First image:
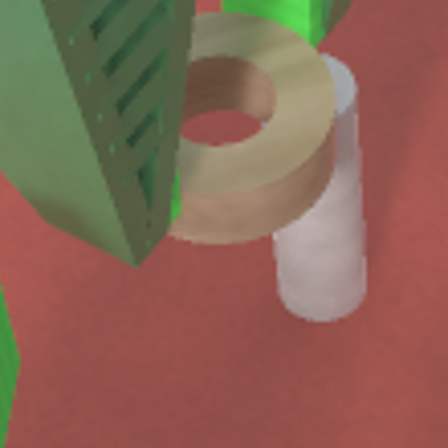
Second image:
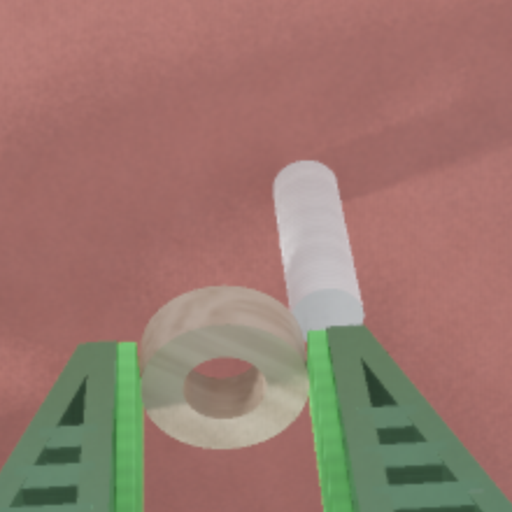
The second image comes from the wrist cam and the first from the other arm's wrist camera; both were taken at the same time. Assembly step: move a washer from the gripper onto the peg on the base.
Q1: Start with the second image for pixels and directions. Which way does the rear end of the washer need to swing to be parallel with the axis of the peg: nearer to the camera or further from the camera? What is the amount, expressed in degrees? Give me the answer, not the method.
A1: Nearer, 2°

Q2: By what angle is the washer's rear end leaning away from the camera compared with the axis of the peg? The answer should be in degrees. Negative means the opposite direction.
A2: 2
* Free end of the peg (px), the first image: [307, 88]
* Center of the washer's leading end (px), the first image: [222, 154]
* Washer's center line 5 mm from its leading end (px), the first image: [218, 105]
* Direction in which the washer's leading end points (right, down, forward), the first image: [-0.01, 0.60, 0.80]
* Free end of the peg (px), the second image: [327, 317]
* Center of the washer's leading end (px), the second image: [221, 347]
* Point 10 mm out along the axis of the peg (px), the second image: [339, 387]
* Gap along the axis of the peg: 3.4 mm
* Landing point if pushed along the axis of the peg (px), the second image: [220, 325]
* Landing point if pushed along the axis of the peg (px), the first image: [226, 186]

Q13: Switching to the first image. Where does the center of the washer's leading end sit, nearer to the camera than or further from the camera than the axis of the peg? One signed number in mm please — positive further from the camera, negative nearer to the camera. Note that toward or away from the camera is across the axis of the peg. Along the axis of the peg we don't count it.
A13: -7.8

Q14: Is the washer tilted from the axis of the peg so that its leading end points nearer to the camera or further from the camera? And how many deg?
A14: Further, 2°
